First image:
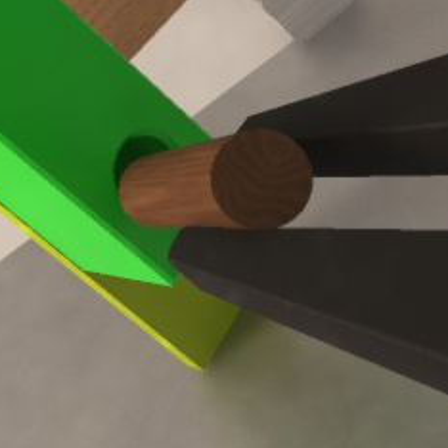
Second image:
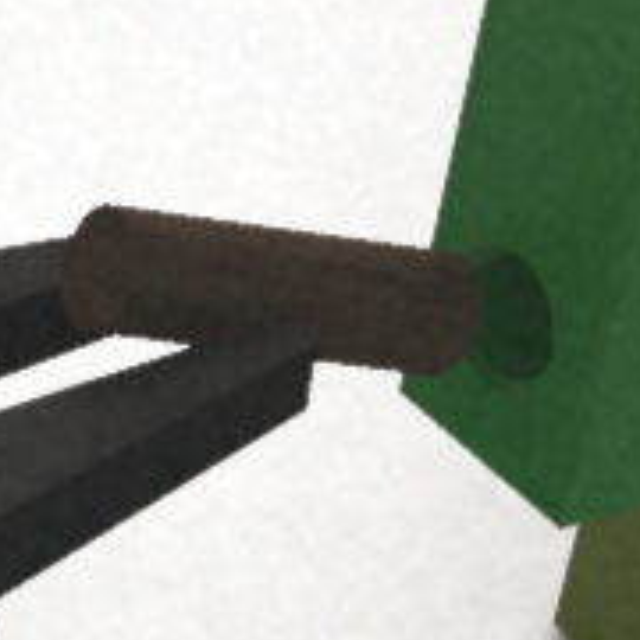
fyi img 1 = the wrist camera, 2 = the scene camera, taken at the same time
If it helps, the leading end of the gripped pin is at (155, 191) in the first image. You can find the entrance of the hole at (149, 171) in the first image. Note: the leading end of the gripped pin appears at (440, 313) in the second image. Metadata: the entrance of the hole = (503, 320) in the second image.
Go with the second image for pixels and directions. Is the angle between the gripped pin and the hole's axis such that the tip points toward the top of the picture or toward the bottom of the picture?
Down
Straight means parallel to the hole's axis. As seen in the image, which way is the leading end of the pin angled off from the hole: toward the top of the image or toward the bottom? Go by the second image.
bottom
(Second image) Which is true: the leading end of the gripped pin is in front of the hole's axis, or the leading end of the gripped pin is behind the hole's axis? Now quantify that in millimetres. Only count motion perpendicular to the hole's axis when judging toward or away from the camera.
4 mm behind
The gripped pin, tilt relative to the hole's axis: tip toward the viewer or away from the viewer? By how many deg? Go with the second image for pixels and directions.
4° away
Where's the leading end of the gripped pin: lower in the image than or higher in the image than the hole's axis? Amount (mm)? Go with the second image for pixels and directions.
2 mm higher
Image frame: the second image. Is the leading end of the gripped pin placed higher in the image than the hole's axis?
Yes
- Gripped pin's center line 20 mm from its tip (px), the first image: (197, 186)
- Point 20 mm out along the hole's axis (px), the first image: (225, 169)
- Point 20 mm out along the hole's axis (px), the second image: (343, 361)
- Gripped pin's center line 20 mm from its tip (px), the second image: (281, 292)
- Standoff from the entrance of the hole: 5 mm
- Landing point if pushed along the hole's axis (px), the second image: (477, 304)
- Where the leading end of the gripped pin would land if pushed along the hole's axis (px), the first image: (139, 190)
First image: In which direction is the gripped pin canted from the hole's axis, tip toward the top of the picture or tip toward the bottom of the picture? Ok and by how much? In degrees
3° down
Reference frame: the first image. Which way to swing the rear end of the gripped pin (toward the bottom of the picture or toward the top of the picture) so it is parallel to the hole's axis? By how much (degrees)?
3° down
